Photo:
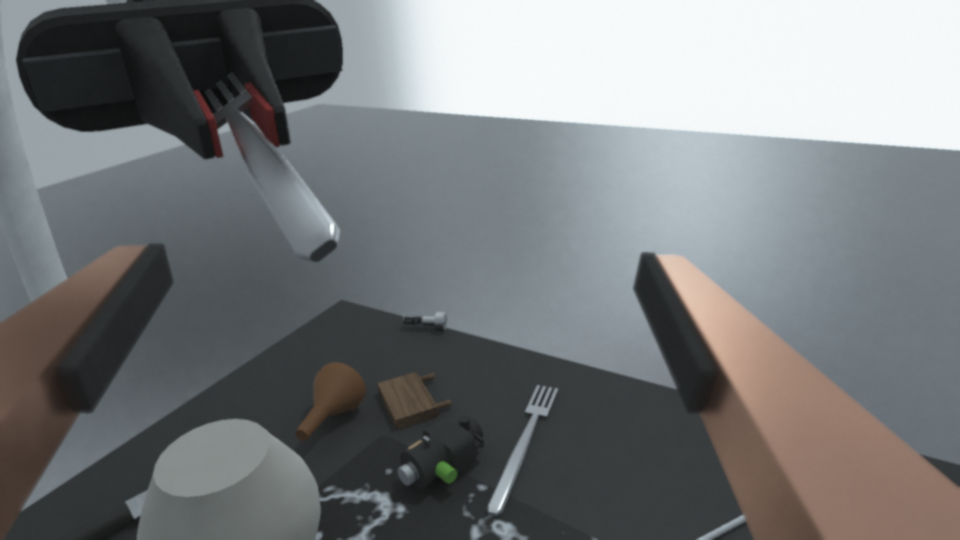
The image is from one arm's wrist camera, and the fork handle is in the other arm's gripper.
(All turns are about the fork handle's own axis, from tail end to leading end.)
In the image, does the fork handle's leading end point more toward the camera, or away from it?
toward
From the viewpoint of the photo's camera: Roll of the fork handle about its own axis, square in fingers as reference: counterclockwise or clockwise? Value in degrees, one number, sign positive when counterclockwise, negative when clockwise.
28
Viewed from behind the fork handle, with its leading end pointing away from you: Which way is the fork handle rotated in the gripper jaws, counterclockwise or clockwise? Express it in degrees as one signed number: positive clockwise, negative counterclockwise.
28
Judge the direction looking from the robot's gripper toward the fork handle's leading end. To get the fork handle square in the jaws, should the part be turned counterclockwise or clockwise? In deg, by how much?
counterclockwise, 28°
